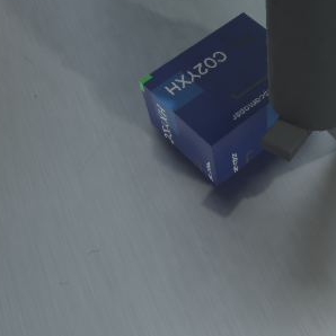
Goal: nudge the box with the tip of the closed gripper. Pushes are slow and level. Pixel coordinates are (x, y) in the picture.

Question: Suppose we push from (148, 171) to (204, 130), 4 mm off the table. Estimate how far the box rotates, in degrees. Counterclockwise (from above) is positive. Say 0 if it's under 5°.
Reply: 0
